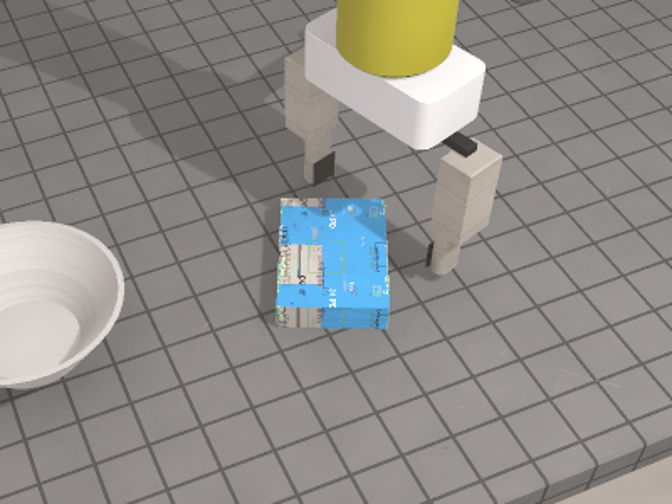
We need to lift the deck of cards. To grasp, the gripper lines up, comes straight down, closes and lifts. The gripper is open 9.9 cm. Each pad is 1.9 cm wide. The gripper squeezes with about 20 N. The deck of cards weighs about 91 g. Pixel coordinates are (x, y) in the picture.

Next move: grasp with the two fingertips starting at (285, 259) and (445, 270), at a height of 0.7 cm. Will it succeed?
No.
